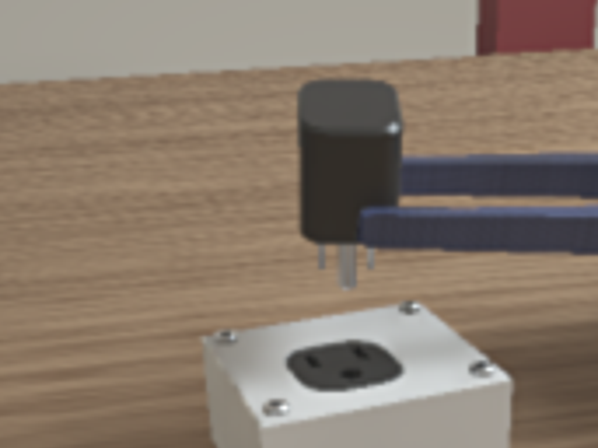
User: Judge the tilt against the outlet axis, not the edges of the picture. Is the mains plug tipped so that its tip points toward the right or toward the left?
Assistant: Its tip points toward the left.
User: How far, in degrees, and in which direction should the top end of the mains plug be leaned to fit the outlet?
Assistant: 2.4° to the left
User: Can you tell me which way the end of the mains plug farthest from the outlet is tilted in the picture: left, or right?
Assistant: Right
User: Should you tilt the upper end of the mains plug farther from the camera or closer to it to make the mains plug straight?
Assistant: farther
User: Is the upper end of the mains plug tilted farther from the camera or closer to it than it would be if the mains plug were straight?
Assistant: closer
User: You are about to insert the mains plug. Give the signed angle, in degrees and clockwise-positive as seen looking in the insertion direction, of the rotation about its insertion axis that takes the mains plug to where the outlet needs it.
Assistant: -18.3°
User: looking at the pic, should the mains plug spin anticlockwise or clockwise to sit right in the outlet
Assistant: anticlockwise
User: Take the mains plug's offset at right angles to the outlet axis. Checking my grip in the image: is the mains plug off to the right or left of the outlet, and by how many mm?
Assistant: Right, 1.6 mm
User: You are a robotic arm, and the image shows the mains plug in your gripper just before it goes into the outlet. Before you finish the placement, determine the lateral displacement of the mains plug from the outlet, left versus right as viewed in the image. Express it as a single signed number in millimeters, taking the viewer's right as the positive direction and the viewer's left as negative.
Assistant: +1.6 mm
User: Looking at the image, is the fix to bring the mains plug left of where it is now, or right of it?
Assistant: The fix is to bring it left.
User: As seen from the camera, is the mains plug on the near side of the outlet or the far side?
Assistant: far
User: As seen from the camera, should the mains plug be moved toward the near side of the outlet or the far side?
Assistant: near
